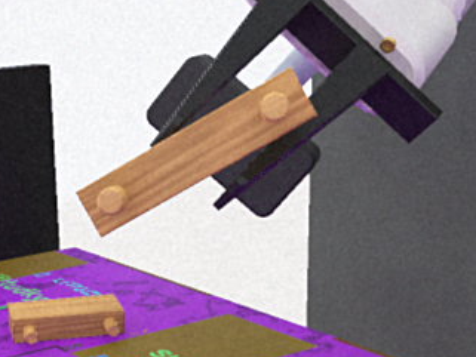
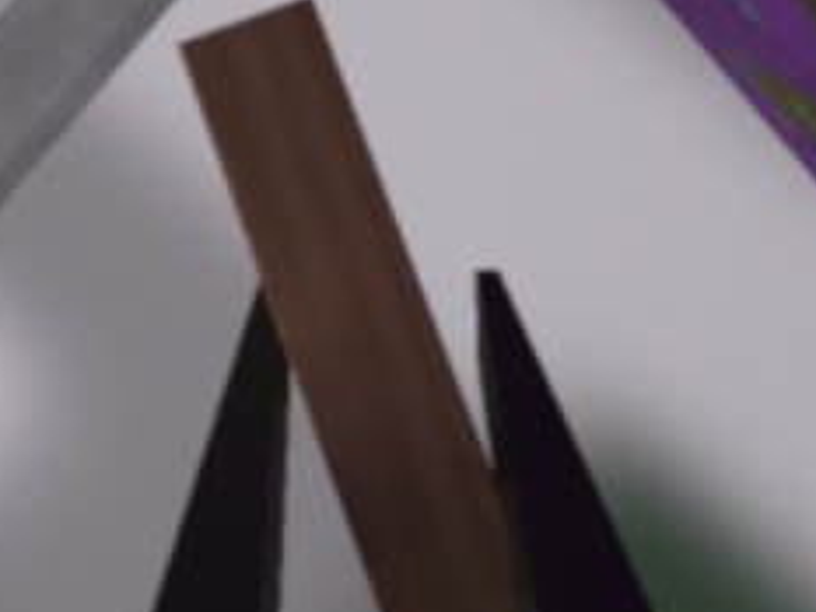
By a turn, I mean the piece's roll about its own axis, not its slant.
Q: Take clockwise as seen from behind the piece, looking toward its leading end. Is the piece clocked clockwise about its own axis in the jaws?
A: no

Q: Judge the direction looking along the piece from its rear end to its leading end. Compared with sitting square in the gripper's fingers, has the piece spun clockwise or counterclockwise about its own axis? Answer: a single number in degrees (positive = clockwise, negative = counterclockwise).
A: -17

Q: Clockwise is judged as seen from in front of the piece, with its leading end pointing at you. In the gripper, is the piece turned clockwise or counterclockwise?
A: clockwise

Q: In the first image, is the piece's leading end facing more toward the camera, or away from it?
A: toward

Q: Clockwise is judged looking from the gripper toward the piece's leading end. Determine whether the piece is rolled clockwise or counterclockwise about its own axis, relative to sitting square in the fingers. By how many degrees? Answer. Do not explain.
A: counterclockwise, 17°
